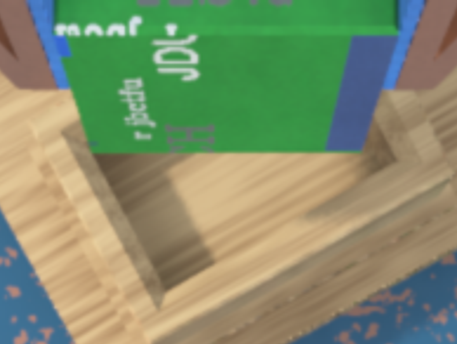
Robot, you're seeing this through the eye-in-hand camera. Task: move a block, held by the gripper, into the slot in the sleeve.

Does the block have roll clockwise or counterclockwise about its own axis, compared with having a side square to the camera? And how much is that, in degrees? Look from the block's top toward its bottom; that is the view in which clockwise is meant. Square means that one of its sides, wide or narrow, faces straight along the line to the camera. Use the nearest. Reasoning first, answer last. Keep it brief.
Across its bottom, its midline runs from [96, 78] to [355, 78]
Square to the camera, that would run from [96, 78] to [355, 78]
So it's rolled about 0°
Answer: 0 degrees
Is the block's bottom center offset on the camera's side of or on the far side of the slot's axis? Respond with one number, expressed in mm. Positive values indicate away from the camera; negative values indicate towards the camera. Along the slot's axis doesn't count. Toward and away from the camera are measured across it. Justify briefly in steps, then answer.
Bottom at [226, 78], slot at [240, 146]
Gap along the axis ≈ 15.0 mm
Pushed straight in, it lands at [229, 128]
Its miss has a component of 19.1 px away from the camera
Scale that way ≈ 9.0 px/mm
Offset = 19.1 / 9.0 = 2.1 mm
Answer: 2.1
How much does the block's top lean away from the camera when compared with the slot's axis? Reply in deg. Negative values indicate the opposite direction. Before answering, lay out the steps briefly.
If it were straight, the block would be seen about 20° from end-on
It's seen about 27° from end-on
Its top leans 27 - 20 = 7° away from the camera, so its bottom points towards the camera
Answer: 7
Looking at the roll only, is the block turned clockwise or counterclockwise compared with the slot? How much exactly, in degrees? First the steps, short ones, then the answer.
Across its bottom, its midline runs from [96, 78] to [355, 78]
Matched to the slot, that would run from [112, 140] to [339, 16]
So it's rolled about 29° clockwise
Answer: 29 degrees clockwise
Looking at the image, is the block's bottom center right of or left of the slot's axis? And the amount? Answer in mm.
1.3 mm left
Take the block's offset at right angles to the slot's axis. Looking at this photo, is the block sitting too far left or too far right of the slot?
It's sitting too far left.
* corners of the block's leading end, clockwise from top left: [96, 5], [355, 5], [355, 151], [96, 151]
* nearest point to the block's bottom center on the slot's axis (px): [239, 99]
